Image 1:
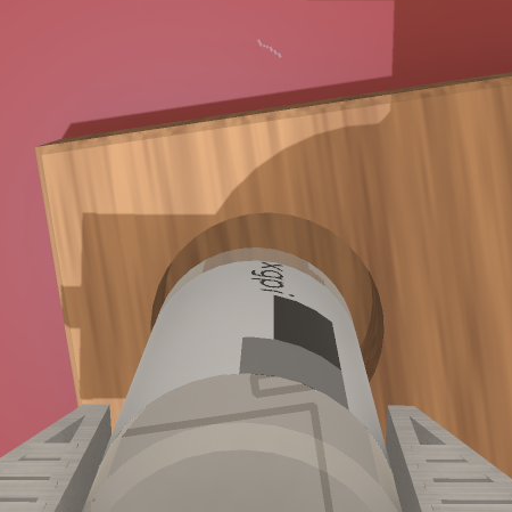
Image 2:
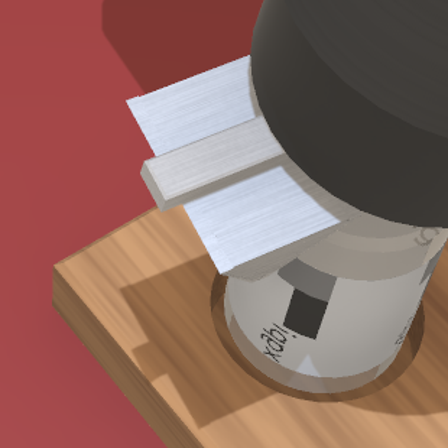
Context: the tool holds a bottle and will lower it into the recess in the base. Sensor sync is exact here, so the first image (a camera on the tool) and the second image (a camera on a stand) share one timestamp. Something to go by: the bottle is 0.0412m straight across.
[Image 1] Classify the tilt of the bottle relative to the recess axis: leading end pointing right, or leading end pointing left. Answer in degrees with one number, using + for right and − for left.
-1
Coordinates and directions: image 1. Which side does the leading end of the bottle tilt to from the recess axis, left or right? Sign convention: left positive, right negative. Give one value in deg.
1
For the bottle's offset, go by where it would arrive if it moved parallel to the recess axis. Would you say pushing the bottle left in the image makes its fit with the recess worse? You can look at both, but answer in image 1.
Yes
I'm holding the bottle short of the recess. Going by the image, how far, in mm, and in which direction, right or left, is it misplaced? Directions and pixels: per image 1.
2 mm, left
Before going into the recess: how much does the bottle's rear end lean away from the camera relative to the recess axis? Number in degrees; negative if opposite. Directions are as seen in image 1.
4
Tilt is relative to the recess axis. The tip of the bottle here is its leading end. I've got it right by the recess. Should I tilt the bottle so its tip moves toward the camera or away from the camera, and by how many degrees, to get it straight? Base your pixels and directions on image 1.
Tip away from the camera, 4°
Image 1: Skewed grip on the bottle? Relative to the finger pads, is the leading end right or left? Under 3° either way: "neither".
neither
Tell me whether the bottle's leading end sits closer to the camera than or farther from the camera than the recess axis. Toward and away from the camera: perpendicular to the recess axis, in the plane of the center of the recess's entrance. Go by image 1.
Farther
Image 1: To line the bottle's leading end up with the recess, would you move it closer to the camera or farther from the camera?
Closer
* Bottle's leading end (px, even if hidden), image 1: (255, 340)
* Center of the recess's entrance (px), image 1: (267, 328)
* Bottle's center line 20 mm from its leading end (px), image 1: (252, 392)
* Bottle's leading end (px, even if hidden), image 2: (313, 314)
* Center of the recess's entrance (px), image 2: (317, 307)
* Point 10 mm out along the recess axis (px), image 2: (322, 283)
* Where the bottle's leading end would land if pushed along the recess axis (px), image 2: (312, 318)
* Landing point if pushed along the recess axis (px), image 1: (255, 337)
